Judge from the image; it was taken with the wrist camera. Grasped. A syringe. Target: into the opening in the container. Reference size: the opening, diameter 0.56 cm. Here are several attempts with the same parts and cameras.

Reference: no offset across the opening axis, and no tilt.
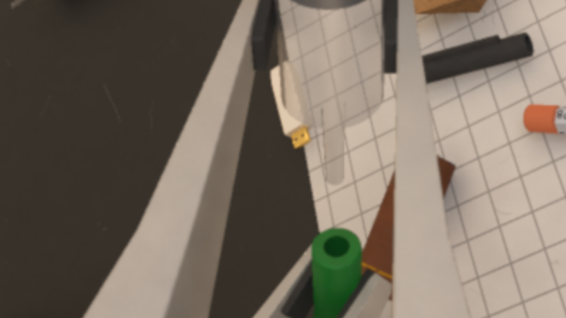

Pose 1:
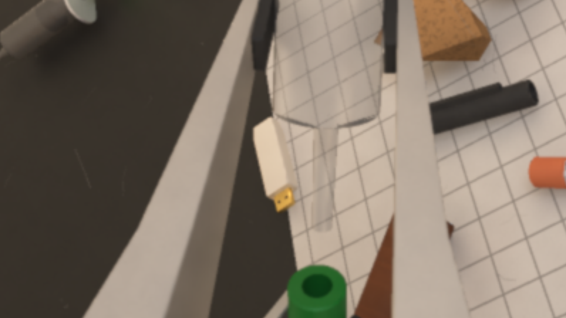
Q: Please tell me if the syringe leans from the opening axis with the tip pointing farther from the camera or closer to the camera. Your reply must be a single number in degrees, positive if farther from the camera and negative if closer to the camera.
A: -16

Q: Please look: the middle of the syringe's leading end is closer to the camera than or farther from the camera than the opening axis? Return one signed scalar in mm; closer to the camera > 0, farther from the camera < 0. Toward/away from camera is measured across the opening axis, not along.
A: -6.0

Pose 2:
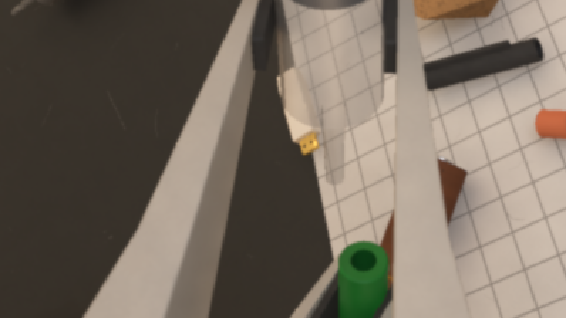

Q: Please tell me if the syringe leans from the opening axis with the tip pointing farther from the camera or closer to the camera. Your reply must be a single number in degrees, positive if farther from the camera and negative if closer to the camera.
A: 0

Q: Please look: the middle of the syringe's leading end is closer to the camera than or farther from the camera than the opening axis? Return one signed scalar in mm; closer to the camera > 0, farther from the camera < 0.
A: -2.7

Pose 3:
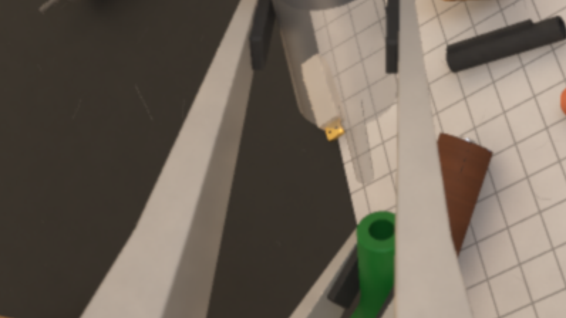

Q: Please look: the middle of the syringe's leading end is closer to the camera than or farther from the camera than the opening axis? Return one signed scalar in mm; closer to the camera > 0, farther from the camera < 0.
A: -0.4

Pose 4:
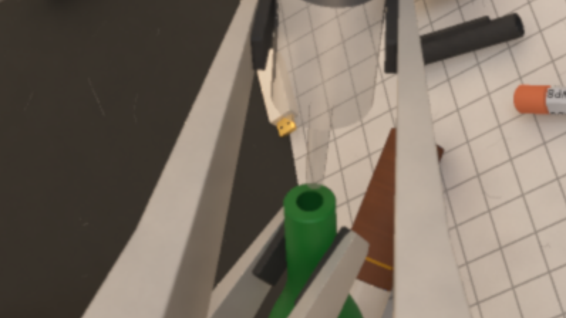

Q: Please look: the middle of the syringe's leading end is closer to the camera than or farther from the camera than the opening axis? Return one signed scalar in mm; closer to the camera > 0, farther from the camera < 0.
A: 0.1

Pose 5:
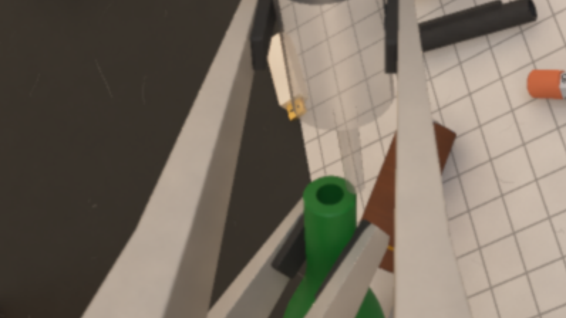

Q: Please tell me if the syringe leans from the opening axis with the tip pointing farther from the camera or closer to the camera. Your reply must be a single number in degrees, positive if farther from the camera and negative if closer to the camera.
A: -4

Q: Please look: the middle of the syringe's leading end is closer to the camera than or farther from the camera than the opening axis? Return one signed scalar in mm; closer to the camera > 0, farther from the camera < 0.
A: 0.7

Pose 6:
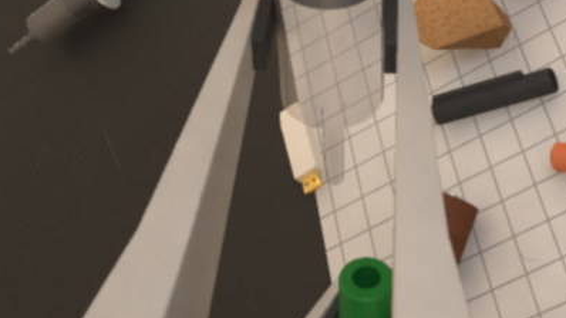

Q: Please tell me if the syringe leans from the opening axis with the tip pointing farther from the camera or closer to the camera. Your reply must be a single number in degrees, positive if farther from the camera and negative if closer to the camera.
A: 4

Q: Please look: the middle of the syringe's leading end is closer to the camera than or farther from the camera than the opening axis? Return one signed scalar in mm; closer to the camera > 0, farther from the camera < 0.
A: -14.3

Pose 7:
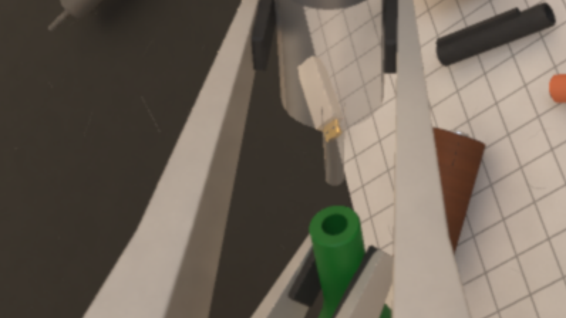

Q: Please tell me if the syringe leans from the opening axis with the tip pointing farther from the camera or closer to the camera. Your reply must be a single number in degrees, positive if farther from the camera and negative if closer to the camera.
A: 1

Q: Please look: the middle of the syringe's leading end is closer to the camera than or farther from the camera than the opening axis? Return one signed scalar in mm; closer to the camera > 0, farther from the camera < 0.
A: -0.7
